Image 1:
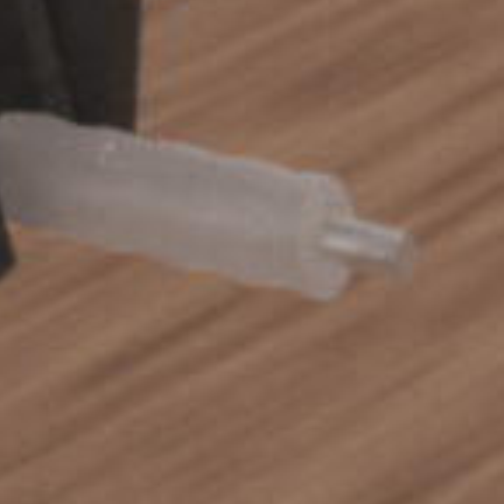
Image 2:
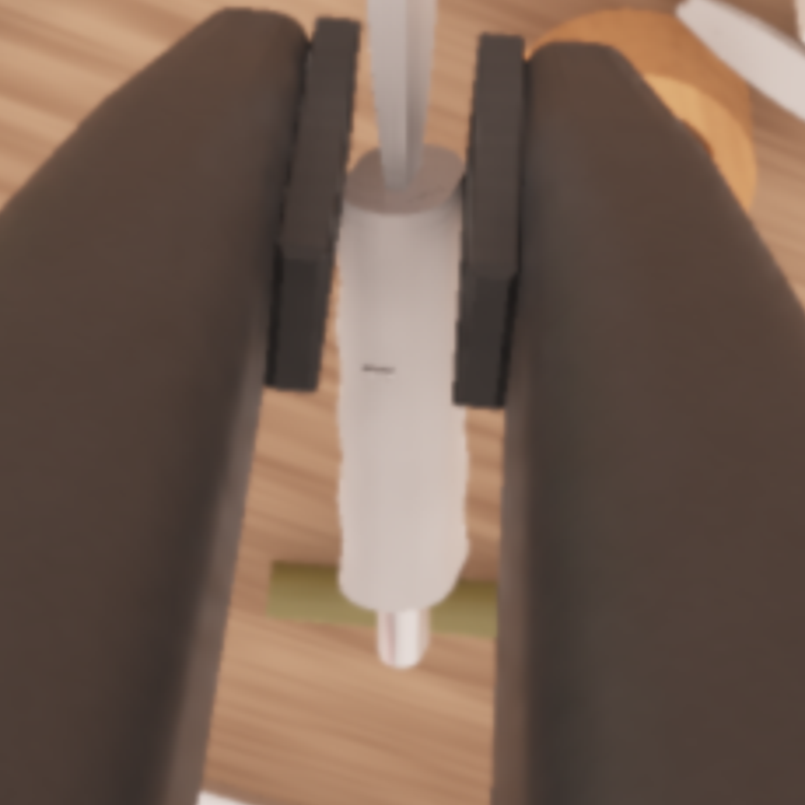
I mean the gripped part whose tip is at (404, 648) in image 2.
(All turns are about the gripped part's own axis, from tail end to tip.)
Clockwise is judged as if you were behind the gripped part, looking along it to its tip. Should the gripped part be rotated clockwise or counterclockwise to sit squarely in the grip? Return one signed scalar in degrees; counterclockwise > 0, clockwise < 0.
+14
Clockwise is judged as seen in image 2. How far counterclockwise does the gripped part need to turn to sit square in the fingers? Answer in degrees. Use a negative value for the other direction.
+14
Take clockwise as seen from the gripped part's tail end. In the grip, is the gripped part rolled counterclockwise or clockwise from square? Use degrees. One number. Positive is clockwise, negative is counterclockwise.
+14
